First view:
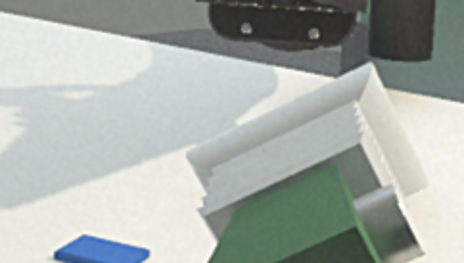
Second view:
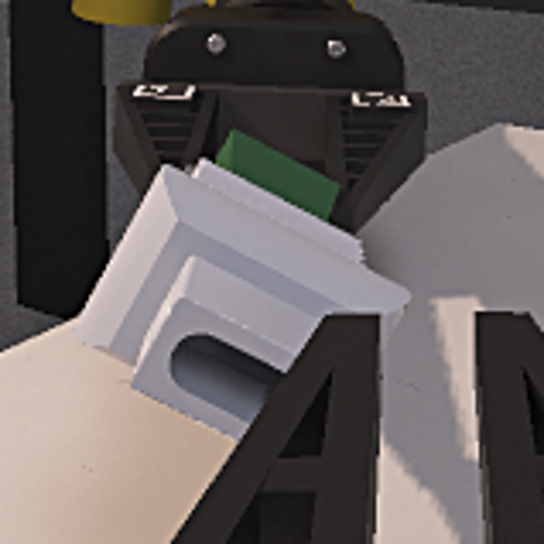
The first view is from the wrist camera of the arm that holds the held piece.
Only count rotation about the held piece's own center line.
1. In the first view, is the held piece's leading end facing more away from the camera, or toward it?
away

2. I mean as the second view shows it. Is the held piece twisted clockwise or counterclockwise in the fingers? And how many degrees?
clockwise, 25.7°
